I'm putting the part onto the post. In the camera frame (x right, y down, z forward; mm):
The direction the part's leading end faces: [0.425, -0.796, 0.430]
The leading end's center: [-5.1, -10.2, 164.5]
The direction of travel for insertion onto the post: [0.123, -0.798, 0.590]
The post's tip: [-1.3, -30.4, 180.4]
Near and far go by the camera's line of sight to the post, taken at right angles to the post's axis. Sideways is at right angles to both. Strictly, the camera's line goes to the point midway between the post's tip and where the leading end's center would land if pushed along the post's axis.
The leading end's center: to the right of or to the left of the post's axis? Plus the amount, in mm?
0.7 mm left
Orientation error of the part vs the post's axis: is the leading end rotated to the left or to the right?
Right
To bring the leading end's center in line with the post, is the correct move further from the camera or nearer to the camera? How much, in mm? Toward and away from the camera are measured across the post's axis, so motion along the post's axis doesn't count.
0.6 mm further
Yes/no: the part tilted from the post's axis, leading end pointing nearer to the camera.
Yes
